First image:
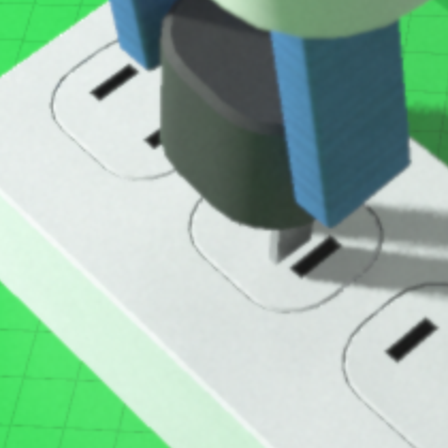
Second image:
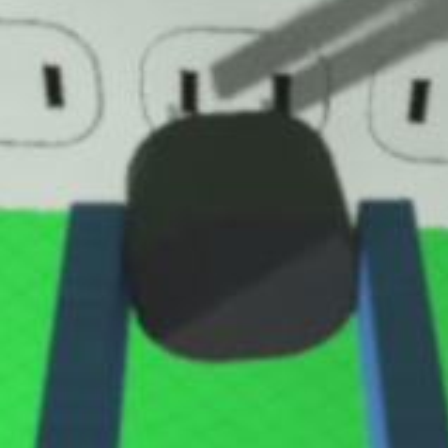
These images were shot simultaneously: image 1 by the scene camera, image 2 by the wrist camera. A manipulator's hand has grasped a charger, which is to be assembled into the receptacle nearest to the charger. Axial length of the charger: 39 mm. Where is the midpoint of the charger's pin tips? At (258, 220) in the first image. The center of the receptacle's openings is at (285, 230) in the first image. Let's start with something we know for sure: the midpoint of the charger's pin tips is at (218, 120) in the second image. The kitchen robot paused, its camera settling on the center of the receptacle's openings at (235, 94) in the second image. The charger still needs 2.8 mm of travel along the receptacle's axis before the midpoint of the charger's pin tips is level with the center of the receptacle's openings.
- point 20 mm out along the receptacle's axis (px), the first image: (263, 138)
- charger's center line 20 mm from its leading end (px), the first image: (264, 132)
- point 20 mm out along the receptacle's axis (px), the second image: (225, 186)
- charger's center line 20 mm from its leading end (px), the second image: (232, 200)
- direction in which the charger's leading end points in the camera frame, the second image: [-0.10, -0.62, 0.78]
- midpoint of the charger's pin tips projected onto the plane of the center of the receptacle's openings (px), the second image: (220, 108)
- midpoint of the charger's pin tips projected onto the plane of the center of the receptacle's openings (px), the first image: (261, 232)

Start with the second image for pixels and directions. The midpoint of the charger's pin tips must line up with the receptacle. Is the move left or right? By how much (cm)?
0.18 cm right

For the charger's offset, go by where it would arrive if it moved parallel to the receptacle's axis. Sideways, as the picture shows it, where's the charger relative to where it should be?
Too far left

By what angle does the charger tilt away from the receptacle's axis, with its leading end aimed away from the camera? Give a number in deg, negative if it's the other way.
7

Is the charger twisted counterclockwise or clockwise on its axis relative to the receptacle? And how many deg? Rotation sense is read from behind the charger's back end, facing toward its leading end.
1 degree counterclockwise

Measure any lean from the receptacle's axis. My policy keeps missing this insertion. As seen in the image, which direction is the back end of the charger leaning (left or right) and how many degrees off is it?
Right, 8 degrees

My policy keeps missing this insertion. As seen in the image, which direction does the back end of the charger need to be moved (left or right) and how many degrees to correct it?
Left, 8 degrees

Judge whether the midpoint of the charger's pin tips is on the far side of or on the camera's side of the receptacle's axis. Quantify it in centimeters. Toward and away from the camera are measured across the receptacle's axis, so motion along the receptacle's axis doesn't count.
0.27 cm to the far side

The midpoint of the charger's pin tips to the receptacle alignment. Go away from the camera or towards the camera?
towards

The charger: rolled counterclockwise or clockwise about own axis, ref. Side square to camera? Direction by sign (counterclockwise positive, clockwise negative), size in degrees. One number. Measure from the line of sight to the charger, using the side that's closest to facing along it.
-7

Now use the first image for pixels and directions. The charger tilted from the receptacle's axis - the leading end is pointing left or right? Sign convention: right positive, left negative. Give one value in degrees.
-10

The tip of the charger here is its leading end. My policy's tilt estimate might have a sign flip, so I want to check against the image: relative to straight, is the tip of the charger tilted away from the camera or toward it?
The tip is tilted away from the camera.

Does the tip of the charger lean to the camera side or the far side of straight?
It leans to the far side, by 5°.
